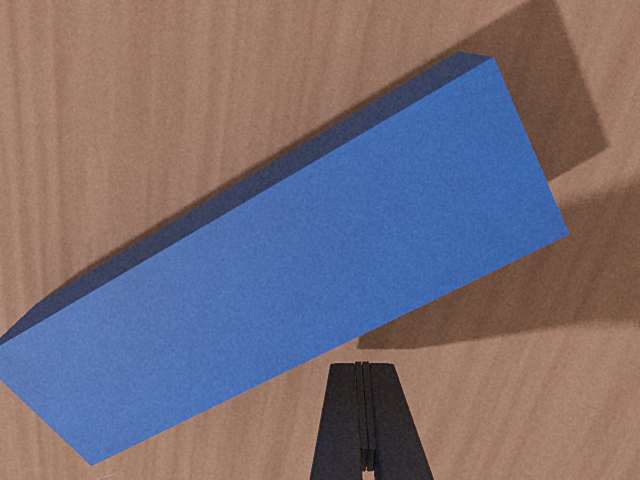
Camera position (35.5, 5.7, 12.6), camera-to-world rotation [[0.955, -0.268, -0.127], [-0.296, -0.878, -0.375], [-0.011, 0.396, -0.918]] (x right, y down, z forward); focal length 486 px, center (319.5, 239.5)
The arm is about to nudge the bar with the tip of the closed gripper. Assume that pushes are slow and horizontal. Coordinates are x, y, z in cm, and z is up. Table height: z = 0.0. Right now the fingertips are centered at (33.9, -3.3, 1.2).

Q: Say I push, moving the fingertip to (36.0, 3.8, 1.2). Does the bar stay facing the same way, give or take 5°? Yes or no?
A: No

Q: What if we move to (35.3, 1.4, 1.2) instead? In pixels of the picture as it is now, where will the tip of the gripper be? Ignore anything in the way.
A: (365, 212)

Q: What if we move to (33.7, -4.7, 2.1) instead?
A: (371, 433)

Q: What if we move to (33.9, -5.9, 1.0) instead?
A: (382, 432)

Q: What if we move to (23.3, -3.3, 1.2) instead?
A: (40, 450)
